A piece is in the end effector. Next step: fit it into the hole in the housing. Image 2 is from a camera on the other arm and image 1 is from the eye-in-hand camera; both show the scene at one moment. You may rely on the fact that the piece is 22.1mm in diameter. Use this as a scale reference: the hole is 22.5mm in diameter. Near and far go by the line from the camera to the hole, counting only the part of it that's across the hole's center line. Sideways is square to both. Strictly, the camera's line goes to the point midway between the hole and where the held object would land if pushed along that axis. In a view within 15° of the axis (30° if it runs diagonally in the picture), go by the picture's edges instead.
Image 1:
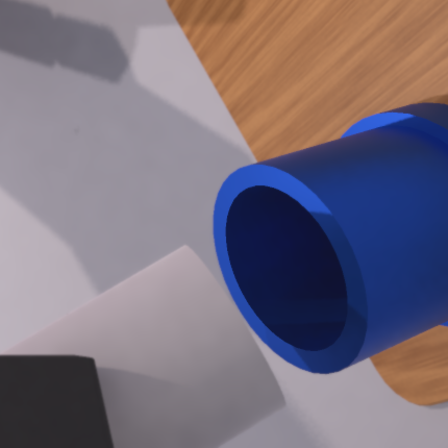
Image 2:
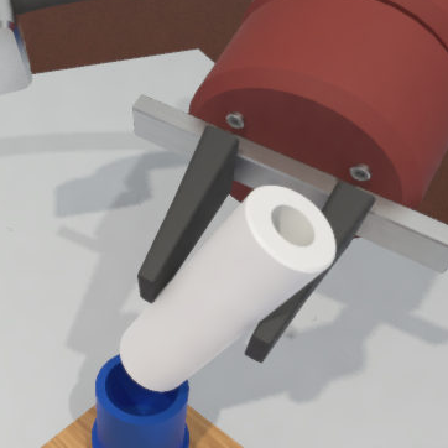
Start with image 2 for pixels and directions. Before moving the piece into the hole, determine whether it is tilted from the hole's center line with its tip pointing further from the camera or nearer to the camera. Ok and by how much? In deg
Further, 13 degrees
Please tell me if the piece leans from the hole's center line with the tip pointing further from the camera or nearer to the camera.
Further
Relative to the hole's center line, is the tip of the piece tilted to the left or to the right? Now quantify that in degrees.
Left, 24 degrees
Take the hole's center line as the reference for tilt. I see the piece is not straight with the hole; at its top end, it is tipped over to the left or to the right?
It is tipped to the right.
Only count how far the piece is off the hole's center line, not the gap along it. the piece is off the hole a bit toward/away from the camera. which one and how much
away, 2.7 mm
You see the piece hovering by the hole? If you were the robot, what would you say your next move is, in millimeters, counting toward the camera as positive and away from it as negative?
+2.7 mm
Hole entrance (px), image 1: (280, 266)
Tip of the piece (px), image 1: (231, 322)
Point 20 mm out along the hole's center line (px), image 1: (159, 311)
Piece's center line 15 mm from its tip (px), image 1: (131, 382)
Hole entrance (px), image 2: (142, 385)
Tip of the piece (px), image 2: (154, 355)
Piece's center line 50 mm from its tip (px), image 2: (248, 267)
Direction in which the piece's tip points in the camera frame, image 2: [-0.36, 0.51, 0.78]
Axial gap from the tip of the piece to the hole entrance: 10.7 mm
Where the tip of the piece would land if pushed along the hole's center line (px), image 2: (153, 378)
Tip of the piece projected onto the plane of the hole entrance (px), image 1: (294, 297)
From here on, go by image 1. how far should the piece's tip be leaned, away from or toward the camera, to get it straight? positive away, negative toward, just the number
+26°
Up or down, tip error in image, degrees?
Up 9°
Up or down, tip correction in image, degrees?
Down 9°
